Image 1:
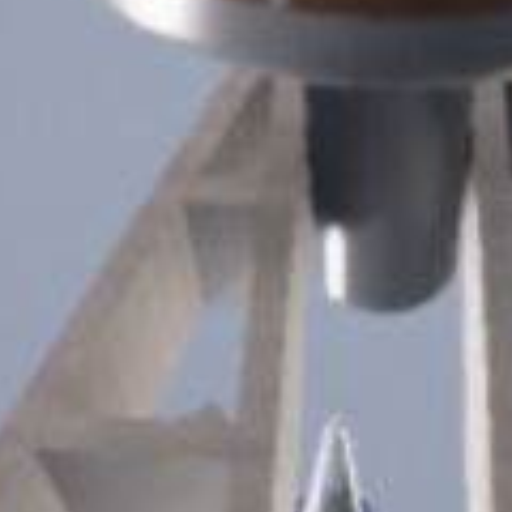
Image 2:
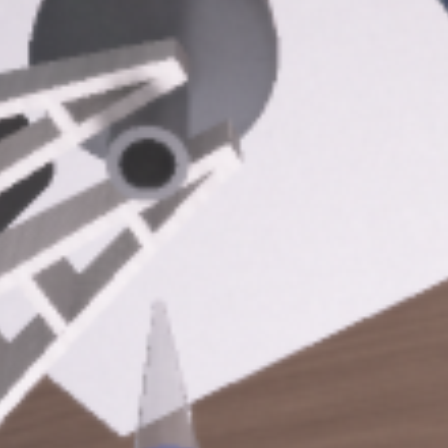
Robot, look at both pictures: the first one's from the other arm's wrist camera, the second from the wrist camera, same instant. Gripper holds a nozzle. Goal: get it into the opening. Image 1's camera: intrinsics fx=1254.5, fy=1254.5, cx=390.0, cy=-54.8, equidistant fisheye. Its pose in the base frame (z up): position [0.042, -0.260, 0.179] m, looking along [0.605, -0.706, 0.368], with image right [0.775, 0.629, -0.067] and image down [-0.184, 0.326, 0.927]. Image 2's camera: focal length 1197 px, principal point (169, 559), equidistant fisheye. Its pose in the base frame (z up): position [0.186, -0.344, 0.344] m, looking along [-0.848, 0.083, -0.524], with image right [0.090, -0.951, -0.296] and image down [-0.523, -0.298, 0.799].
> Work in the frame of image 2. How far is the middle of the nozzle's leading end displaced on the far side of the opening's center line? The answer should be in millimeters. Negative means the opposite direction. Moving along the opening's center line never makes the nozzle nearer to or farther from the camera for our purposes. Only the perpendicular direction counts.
3.8

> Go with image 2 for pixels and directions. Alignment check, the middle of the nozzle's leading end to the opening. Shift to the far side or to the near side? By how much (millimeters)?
3.8 mm to the near side

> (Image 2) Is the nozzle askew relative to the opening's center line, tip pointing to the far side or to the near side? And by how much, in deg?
1° to the near side

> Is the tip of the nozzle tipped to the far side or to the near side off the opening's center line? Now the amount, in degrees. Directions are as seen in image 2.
1° to the near side

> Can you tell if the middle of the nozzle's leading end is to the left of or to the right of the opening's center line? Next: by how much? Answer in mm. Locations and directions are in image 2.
2.0 mm right

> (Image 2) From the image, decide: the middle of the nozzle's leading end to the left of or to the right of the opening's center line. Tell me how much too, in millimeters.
2.0 mm right

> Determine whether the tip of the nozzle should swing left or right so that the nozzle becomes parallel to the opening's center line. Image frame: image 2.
Right

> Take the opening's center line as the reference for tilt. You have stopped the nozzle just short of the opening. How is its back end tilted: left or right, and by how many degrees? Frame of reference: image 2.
Right, 2°
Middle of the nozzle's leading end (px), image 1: (336, 420)
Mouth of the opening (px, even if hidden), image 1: (386, 251)
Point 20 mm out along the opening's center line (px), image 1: (384, 377)
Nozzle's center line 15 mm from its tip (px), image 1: (333, 478)
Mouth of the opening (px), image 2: (147, 164)
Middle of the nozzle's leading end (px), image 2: (159, 304)
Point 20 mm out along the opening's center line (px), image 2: (143, 237)
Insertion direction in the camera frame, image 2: [0.01, -0.67, 0.74]
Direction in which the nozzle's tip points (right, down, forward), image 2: [-0.03, -0.69, 0.72]
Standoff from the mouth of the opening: 28.1 mm
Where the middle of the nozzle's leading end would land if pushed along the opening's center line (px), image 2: (162, 192)
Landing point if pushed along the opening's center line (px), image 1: (326, 255)

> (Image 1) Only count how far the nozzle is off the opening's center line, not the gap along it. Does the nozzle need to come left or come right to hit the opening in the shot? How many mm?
Right, 4.3 mm
